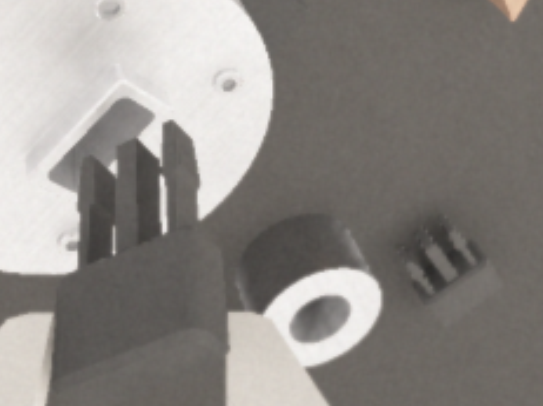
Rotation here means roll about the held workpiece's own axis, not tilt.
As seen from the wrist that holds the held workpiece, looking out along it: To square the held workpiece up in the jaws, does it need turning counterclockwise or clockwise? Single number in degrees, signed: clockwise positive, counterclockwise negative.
28

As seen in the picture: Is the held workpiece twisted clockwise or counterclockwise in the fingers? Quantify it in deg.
counterclockwise, 28°

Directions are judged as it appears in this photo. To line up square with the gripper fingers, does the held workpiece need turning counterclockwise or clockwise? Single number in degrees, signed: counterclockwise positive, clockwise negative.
-28
